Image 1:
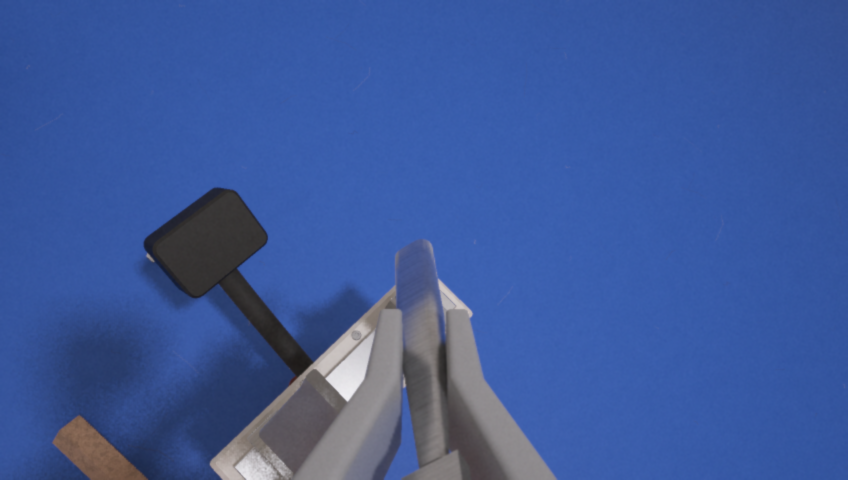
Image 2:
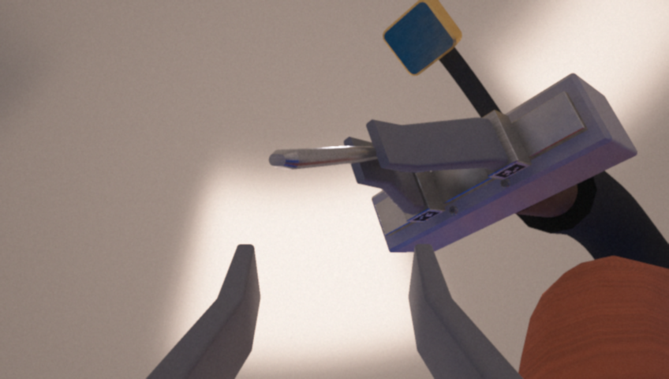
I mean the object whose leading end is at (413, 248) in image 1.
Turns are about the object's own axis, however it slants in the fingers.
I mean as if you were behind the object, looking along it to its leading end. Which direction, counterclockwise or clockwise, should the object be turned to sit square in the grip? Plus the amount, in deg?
Clockwise, 31 deg
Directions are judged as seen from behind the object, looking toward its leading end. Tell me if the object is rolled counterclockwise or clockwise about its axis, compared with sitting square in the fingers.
Counterclockwise
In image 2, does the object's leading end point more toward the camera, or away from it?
Toward
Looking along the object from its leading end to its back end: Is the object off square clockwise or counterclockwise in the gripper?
Clockwise
